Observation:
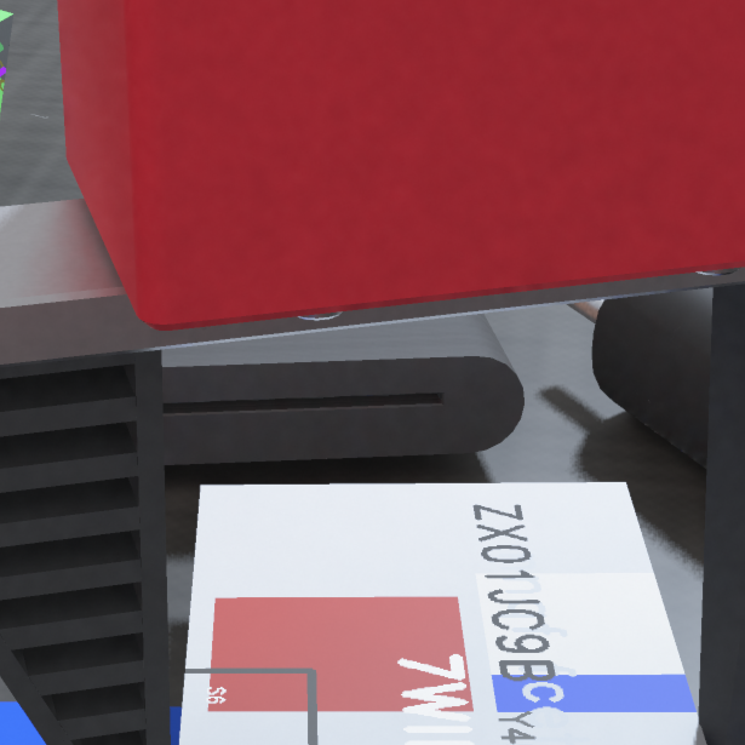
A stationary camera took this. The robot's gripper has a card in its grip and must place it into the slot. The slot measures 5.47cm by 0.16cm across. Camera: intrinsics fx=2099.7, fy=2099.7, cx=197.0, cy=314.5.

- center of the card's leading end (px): (412, 486)
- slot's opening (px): (246, 406)
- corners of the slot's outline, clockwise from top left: (54, 408), (436, 394), (436, 404), (54, 418)
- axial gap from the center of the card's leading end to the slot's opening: 25.3 mm
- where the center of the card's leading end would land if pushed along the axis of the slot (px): (378, 399)
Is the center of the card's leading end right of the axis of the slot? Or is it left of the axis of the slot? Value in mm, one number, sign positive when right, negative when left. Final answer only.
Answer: +17.6
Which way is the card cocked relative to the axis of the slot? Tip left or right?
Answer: right
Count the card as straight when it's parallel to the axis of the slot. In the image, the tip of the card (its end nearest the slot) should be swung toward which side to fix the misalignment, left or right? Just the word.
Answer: left
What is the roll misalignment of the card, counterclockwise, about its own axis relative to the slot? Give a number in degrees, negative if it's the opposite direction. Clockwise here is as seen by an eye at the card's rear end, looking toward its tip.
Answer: +2
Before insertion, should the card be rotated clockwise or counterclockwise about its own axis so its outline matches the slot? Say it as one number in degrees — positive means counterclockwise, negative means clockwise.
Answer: -2
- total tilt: 8 degrees
